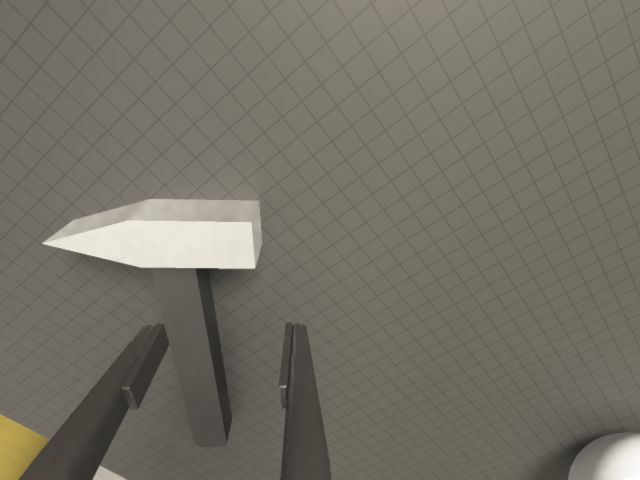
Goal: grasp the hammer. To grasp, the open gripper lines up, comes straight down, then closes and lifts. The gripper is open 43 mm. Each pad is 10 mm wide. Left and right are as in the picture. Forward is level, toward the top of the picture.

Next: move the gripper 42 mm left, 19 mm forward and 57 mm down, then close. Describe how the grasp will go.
A finger hits the hammer on the way in.

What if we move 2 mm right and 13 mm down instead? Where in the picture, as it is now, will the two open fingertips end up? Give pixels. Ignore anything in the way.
(183, 309) and (292, 308)

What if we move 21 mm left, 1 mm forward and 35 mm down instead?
(149, 275) and (245, 275)
